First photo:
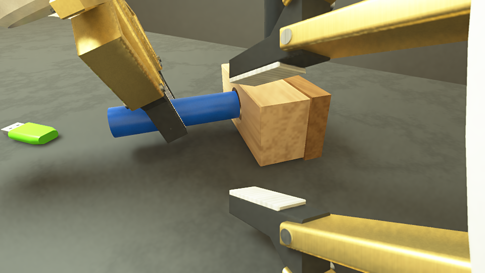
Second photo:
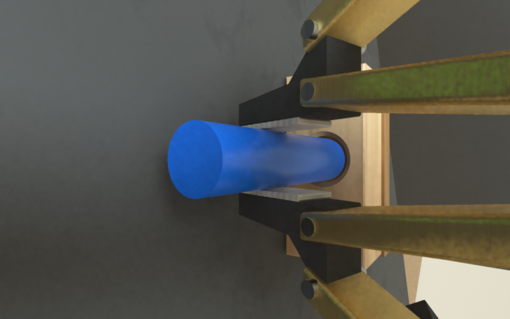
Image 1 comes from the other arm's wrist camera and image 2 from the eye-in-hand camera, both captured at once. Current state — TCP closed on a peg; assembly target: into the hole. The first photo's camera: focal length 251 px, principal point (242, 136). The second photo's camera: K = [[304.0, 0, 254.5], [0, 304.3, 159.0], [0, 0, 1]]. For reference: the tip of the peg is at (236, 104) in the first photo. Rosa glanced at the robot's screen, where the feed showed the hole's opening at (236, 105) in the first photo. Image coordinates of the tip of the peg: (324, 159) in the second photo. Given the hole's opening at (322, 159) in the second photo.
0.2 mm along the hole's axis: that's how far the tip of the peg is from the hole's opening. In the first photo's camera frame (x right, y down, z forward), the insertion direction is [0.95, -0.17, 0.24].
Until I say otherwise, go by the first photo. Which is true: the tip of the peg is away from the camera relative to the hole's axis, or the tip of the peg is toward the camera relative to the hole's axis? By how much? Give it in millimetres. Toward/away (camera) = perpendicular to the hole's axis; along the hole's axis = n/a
toward, 0.5 mm
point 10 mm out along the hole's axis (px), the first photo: (222, 107)
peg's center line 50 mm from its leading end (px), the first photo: (162, 115)
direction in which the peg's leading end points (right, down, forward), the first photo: [0.95, -0.17, 0.24]
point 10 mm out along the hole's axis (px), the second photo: (313, 159)
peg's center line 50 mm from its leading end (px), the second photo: (263, 159)
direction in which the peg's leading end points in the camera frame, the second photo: [0.58, 0.00, 0.81]
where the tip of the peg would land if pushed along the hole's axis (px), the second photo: (324, 159)
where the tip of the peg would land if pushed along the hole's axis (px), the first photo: (236, 104)
